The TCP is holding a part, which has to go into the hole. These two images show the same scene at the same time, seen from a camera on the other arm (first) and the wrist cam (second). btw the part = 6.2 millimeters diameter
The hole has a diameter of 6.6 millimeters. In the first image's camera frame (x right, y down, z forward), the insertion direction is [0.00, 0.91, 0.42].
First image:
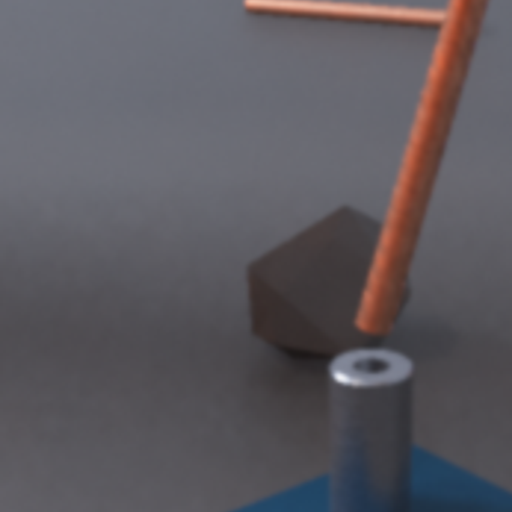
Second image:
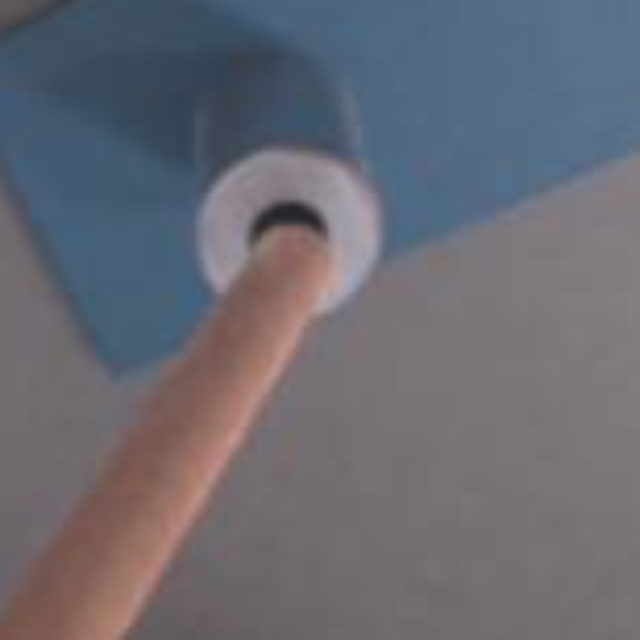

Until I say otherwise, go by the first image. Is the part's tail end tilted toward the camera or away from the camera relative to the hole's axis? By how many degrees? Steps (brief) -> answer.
If it were straight, the part would be seen about 67° from end-on
It's seen about 72° from end-on
Its tail end leans 72 - 67 = 5° away from the camera, so its leading end points toward the camera
Answer: away, 5°
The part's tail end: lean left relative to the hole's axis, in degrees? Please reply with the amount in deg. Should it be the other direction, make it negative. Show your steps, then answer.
Leading end at [373, 327]
50 mm back along its center line: [455, 49]
If it were straight, that would be at [375, 43]
The difference has a component of 80.1 px right
At about 6.17 px/mm, that's 80.1 / 6.17 = 13.0 mm
Its tail end leans asin(13.0 / 50) = 15° that way, so its leading end points left
Answer: -15
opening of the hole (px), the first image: [371, 365]
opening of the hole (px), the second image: [287, 239]
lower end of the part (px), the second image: [293, 264]
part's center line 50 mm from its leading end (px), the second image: [85, 586]
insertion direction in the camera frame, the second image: [0.13, -0.50, 0.85]
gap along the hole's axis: 7.7 mm
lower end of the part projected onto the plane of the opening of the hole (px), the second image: [288, 228]
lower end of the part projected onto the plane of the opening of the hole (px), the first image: [372, 367]
